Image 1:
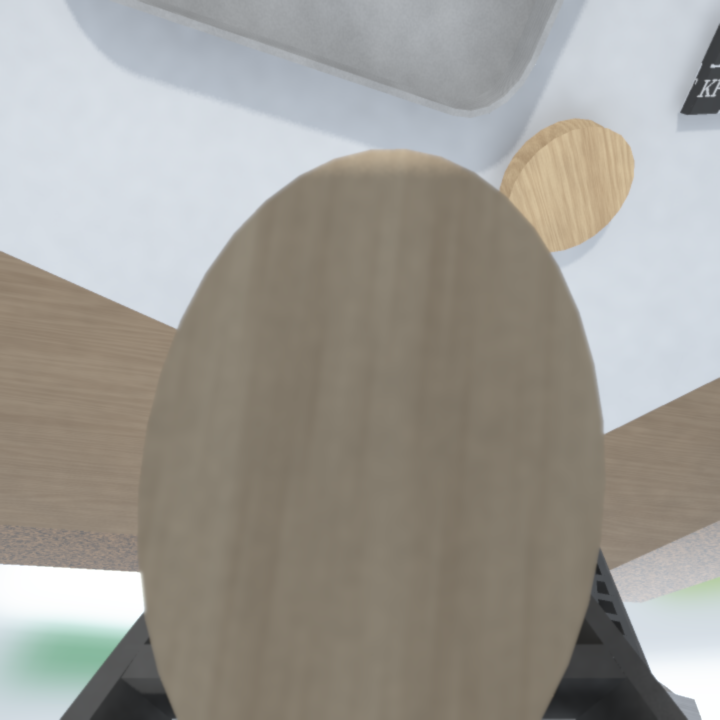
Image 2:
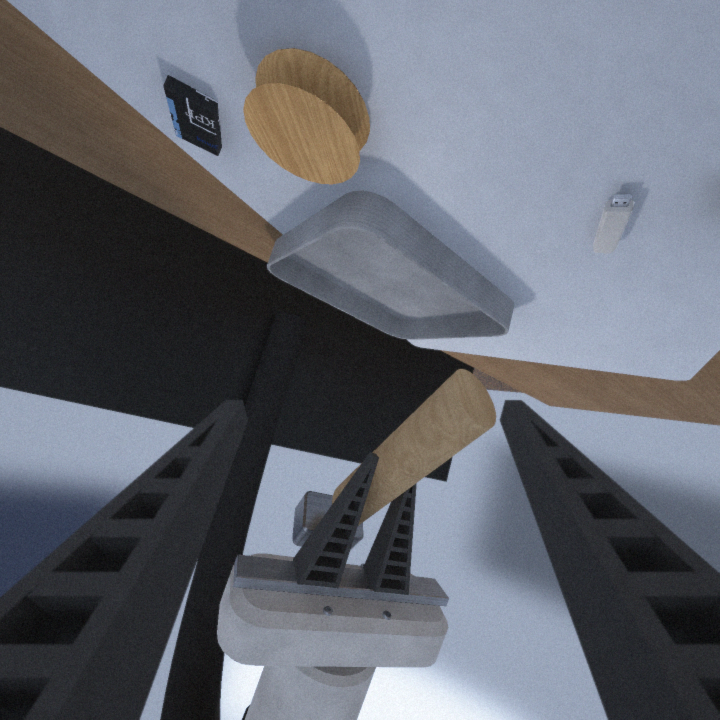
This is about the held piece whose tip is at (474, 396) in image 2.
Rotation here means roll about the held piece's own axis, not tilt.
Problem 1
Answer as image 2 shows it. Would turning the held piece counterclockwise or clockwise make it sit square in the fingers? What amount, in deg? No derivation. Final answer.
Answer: clockwise, 6°
